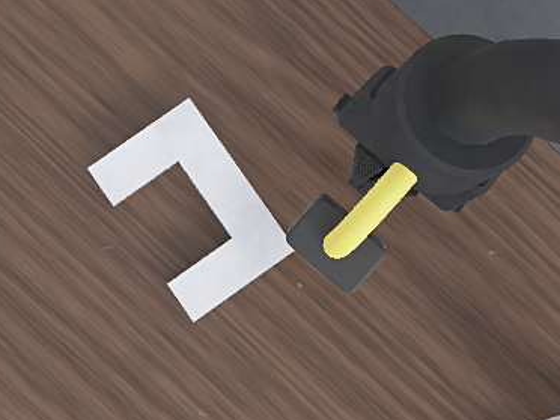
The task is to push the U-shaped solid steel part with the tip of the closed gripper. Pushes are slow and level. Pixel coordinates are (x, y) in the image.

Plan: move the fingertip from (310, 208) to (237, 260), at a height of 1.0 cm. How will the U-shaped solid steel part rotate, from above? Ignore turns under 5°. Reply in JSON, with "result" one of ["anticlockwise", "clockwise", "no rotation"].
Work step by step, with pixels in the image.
In the image, it goes mostly left.
The center of mass is at (200, 202).
The push's line passes below the center of mass.
Pushing left, below the center of mass, turns it clockwise.
Answer: {"result": "clockwise"}
